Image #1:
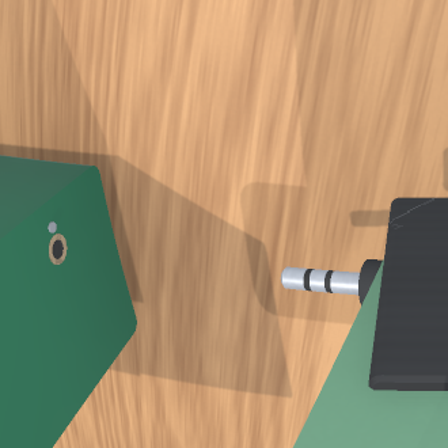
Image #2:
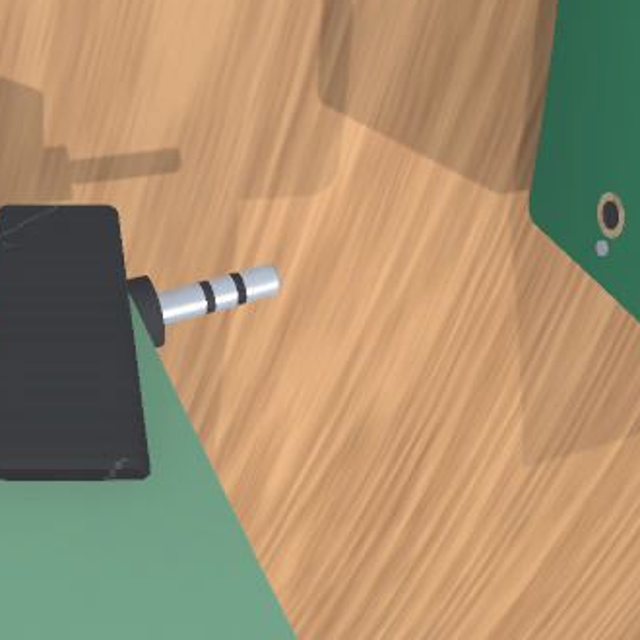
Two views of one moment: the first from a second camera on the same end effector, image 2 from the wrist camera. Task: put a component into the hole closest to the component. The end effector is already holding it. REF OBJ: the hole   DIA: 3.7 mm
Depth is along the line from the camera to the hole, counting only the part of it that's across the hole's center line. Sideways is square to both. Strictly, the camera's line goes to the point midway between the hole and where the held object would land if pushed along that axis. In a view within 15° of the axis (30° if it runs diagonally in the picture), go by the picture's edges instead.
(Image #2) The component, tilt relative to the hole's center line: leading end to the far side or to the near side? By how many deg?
far side, 5°
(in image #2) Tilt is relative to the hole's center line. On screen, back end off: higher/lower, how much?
Lower, 9°
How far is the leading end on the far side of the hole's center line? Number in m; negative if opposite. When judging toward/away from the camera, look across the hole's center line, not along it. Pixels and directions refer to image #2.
-0.0002
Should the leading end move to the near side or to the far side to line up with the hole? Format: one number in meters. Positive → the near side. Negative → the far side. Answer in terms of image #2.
-0.0002
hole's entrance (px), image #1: (57, 249)
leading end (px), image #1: (284, 277)
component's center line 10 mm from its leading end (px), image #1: (342, 282)
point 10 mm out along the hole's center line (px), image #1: (101, 256)
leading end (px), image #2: (276, 277)
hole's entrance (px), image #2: (610, 215)
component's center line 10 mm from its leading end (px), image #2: (189, 301)
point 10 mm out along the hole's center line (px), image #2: (546, 227)
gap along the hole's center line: 0.0447 m
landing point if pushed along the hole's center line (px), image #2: (612, 224)
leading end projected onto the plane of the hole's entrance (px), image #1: (54, 247)
